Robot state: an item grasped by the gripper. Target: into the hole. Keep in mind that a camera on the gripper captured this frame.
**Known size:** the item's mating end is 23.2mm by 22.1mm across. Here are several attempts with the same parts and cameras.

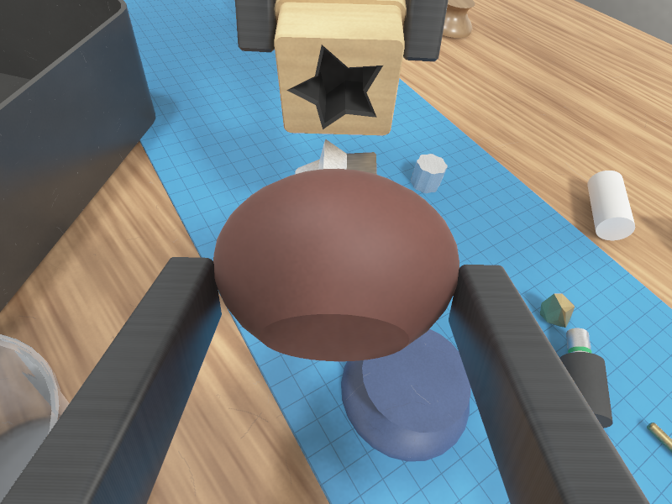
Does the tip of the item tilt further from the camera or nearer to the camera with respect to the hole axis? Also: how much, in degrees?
0 deg
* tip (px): x=338, y=168

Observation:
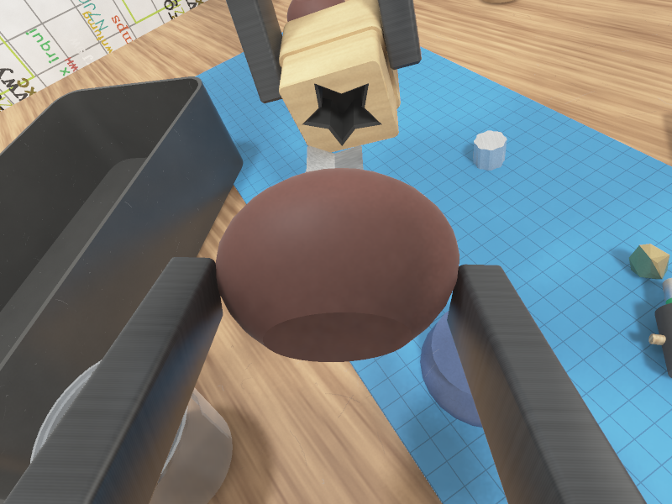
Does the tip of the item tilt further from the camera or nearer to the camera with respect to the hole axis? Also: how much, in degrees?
1 deg further
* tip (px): x=334, y=170
